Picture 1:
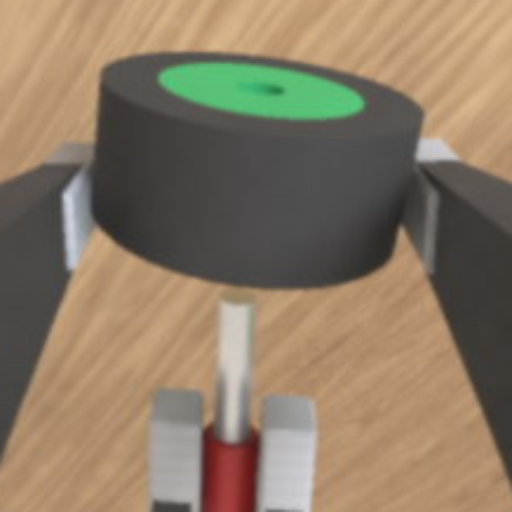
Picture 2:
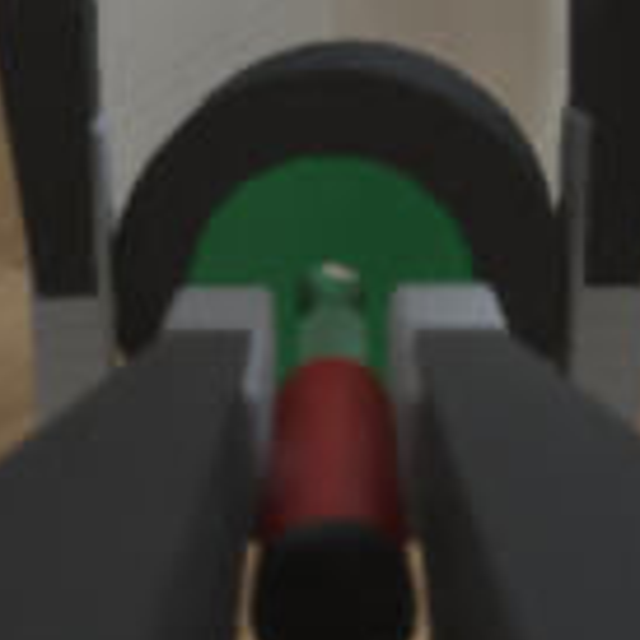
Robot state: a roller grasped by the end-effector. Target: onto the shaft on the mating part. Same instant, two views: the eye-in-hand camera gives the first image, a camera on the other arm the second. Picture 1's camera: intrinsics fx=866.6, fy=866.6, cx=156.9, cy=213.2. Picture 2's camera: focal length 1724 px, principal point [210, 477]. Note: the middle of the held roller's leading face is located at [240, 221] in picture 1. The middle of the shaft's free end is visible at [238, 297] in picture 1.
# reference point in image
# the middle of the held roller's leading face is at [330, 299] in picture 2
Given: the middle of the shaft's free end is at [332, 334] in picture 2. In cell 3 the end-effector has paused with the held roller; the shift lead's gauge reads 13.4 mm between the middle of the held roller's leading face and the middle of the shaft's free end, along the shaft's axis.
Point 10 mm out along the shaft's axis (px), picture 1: [241, 240]
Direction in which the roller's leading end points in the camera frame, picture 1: [-0.10, 0.92, 0.38]
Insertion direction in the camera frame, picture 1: [-0.02, 0.94, 0.33]
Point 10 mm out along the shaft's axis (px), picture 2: [332, 310]
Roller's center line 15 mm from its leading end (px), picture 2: [342, 263]
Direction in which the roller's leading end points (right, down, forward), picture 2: [-0.15, 0.37, -0.92]
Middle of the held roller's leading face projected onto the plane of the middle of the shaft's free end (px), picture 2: [330, 331]
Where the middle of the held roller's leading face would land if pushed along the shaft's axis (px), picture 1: [236, 297]
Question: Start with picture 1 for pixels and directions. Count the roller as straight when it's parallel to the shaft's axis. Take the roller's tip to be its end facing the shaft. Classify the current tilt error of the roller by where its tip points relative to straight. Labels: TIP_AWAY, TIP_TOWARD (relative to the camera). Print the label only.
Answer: TIP_AWAY
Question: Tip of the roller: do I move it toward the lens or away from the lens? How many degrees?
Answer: Toward the lens, 2°
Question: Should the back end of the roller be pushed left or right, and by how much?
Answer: Left, 5°
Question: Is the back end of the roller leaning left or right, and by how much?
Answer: Right, 5°
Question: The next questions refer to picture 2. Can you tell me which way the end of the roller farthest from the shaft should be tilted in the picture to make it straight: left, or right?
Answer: Left
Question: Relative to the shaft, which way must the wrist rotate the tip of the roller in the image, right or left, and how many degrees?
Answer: Right, 5 degrees
